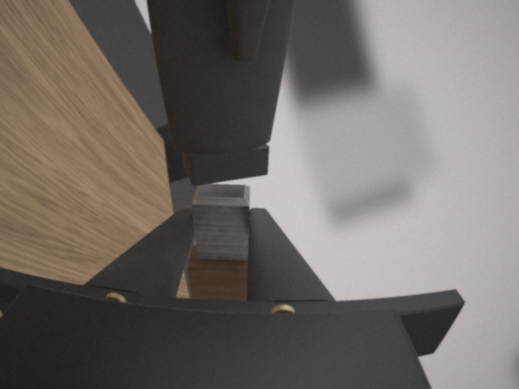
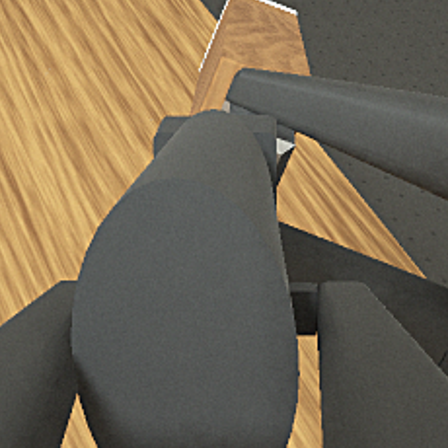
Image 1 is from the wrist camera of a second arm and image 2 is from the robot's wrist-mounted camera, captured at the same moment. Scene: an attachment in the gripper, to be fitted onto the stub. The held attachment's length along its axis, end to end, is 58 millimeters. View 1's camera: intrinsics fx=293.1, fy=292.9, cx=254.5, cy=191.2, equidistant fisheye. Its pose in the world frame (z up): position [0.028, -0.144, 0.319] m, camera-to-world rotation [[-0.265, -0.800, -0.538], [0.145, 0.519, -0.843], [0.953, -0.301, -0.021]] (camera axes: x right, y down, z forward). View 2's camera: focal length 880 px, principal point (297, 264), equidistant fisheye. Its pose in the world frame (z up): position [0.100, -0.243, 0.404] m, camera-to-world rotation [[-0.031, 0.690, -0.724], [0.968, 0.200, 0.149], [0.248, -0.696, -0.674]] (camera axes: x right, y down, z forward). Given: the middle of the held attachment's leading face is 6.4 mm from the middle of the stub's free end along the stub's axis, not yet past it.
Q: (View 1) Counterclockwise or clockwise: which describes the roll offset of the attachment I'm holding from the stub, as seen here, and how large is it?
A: Counterclockwise, 22°.
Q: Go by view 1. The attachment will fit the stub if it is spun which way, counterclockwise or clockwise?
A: clockwise
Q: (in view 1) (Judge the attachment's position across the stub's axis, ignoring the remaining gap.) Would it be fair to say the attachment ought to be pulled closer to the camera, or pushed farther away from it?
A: pulled
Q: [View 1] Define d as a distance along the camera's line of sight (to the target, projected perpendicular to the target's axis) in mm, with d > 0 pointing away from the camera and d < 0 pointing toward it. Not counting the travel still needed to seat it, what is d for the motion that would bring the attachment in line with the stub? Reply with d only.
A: -4.0
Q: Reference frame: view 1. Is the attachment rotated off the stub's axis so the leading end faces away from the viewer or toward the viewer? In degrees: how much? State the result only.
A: Toward, 2 deg
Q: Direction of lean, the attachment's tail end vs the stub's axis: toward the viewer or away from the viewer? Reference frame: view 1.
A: Away
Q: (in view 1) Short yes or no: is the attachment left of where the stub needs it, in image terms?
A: No
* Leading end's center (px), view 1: (223, 168)
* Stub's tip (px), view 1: (221, 190)
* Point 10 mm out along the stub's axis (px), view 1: (221, 164)
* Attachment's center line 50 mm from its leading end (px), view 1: (224, 21)
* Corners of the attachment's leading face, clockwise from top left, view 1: (182, 163), (248, 154), (269, 175), (192, 187)
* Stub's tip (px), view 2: (241, 184)
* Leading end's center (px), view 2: (220, 188)
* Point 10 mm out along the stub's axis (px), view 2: (241, 205)
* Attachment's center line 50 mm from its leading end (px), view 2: (191, 336)
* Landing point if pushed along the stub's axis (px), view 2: (221, 174)
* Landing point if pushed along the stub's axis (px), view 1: (224, 184)
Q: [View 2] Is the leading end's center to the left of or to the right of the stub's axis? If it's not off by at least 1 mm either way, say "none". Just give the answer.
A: Left
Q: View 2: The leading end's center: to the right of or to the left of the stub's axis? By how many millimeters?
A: Left, 3.7 mm
